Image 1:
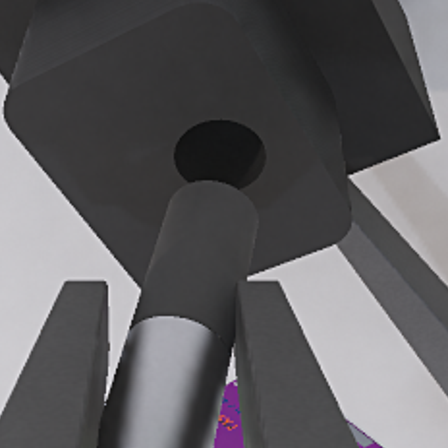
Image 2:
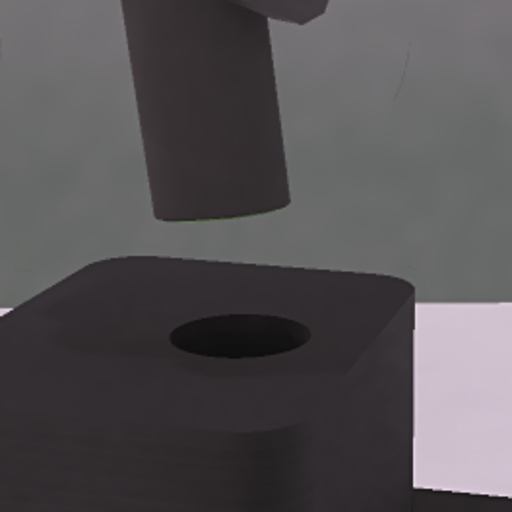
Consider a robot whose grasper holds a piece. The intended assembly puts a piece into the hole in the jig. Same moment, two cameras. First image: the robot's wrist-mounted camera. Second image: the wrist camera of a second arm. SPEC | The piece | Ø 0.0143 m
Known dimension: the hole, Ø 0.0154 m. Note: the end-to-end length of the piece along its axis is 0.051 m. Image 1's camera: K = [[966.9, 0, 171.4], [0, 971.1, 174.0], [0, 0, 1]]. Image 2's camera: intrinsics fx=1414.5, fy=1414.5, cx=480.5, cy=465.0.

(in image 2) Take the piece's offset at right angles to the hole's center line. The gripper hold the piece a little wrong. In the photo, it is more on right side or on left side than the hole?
Left side

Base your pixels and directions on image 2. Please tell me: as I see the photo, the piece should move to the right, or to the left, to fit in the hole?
To the right

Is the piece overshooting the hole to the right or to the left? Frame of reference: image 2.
left

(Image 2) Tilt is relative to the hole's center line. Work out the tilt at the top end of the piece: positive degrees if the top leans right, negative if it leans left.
-5°

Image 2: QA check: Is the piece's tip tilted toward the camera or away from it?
The tip is tilted 7° toward the camera.
